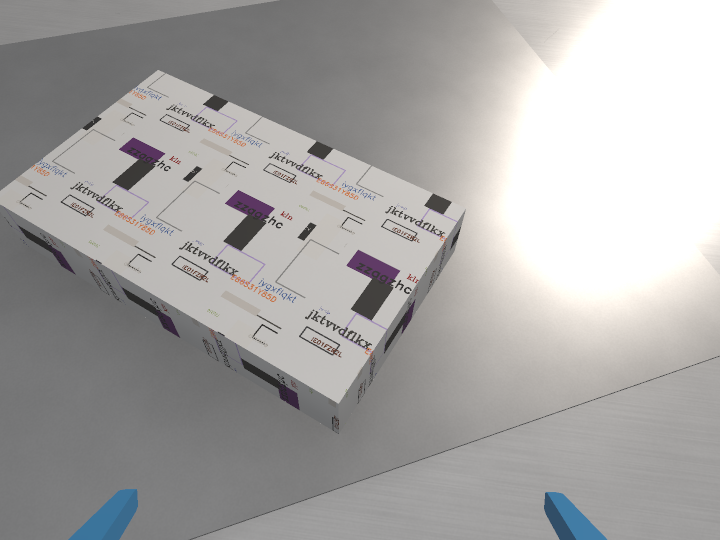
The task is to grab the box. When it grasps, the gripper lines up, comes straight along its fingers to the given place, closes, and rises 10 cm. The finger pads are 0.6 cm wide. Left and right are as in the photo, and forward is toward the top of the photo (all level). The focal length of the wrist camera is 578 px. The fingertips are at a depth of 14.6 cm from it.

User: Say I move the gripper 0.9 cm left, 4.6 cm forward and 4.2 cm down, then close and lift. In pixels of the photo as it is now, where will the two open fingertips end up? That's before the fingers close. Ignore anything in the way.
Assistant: (175, 389) and (463, 392)

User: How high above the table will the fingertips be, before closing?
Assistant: 0.9 cm

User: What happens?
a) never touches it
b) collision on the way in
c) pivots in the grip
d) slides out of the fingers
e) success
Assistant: d

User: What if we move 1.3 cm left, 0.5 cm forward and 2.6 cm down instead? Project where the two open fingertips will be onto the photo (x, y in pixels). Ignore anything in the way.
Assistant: (123, 500) and (473, 502)

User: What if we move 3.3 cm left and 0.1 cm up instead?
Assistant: (3, 495) and (418, 498)
